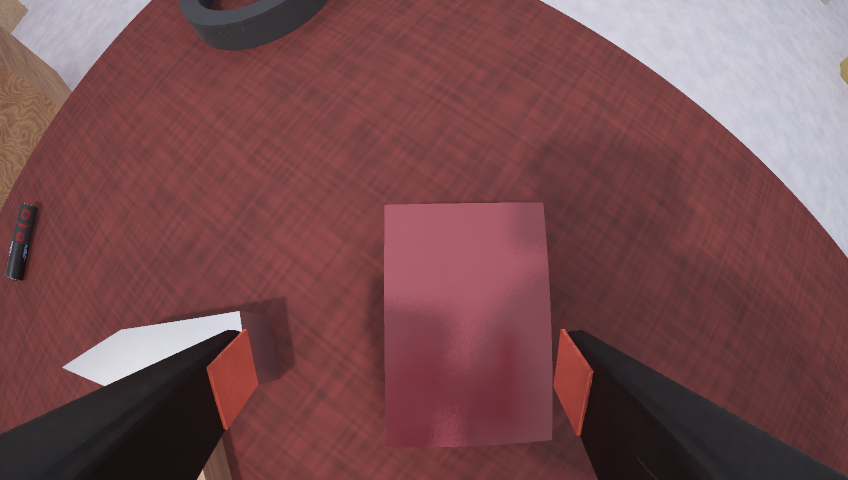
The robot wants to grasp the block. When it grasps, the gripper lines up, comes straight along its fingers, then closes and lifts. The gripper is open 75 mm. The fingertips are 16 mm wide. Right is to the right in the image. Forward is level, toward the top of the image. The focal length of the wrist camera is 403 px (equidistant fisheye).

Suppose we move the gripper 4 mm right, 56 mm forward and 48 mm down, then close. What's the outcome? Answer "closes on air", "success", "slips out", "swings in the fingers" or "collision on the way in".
collision on the way in
